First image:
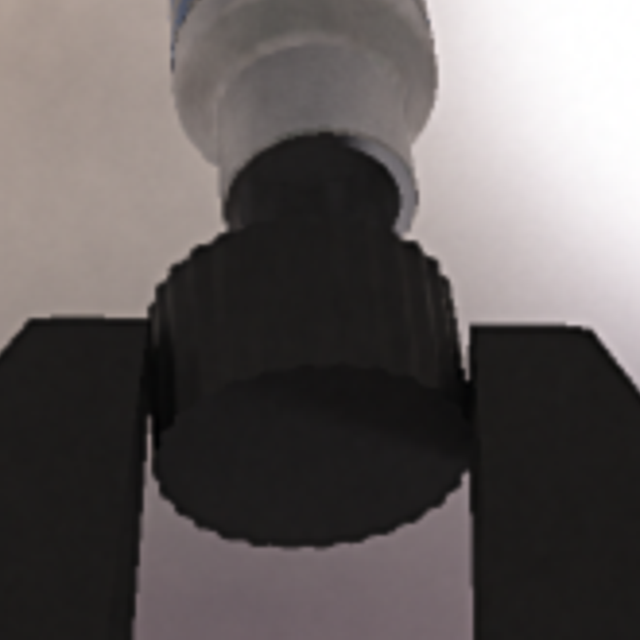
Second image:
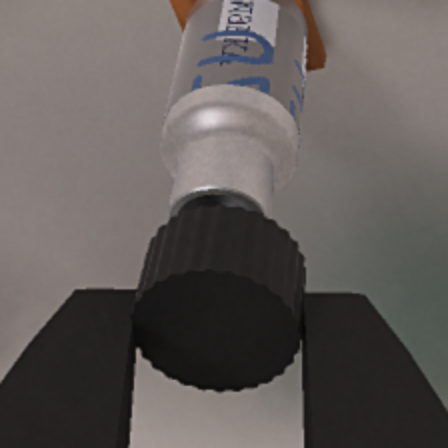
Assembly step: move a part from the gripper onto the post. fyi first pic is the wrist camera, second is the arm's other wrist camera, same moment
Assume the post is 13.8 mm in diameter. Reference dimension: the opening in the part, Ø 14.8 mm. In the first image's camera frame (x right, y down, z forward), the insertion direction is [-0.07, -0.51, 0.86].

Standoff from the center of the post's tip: 9.1 mm
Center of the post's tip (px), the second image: (218, 224)

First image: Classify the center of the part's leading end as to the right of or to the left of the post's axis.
Left

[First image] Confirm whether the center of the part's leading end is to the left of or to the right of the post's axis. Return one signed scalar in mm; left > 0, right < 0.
+2.1
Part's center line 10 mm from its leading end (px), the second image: (216, 323)
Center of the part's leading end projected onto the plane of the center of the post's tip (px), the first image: (292, 228)
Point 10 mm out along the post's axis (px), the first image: (331, 304)
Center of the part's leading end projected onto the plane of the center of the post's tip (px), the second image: (232, 216)
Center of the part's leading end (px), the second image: (225, 268)
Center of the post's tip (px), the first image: (320, 207)

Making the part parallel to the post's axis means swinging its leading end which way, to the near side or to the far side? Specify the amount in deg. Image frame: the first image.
8° to the far side

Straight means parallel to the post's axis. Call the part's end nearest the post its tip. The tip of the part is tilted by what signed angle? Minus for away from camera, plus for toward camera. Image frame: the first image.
+8°
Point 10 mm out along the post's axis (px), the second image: (209, 281)
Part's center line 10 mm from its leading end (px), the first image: (312, 437)
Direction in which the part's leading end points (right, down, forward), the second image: [0.11, -0.50, 0.86]

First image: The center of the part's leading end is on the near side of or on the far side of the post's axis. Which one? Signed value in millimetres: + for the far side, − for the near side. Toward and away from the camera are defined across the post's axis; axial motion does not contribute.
+1.6
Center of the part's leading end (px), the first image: (300, 316)
